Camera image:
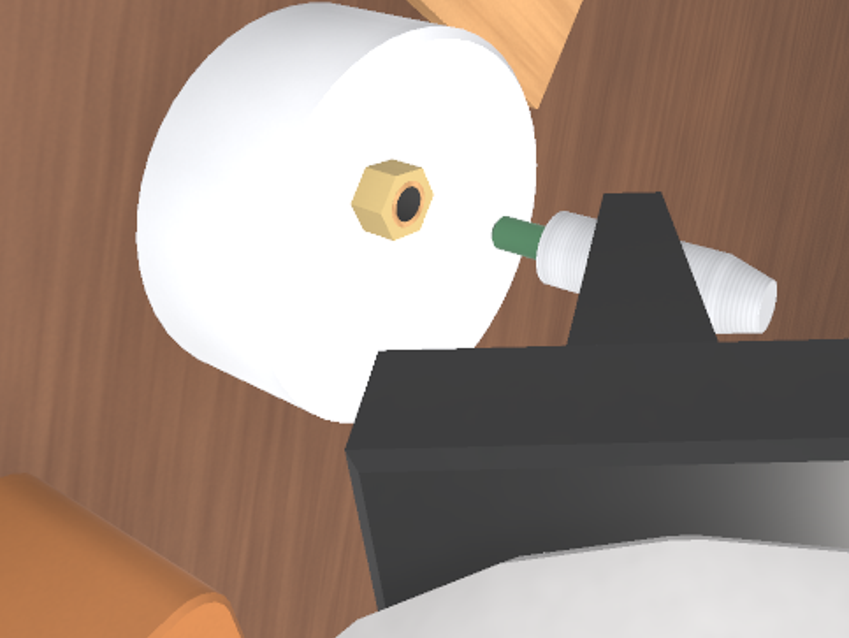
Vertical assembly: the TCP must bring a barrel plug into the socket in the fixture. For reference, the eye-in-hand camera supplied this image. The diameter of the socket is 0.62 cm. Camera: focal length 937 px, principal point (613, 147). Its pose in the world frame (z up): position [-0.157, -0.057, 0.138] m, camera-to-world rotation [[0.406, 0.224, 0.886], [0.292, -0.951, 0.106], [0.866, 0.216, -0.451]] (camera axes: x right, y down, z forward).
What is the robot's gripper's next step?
It's lined up and straight, so guide it straight in.
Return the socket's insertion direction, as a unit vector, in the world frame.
[0.00, 0.00, -1.00]
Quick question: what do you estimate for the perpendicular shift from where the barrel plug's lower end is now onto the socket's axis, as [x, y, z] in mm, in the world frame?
[-0.2, -0.2, 0.0]
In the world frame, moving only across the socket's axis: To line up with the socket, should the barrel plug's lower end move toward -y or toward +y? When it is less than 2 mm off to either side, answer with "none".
none
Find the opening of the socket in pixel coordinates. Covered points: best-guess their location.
(408, 204)
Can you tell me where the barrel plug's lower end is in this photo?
(498, 231)
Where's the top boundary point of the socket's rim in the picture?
(414, 186)
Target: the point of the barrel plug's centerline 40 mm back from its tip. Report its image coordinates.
(730, 296)
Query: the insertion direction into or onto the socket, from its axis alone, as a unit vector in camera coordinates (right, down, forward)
[-0.87, -0.22, 0.45]
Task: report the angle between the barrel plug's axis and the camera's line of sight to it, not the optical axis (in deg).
59°
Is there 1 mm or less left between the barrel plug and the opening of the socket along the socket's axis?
No
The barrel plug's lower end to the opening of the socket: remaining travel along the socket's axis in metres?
0.0186 m
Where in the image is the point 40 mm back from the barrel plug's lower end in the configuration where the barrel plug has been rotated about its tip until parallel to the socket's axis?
(727, 303)
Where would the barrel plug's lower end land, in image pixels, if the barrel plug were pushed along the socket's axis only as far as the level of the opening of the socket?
(409, 203)
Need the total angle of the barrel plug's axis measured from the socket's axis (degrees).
2°
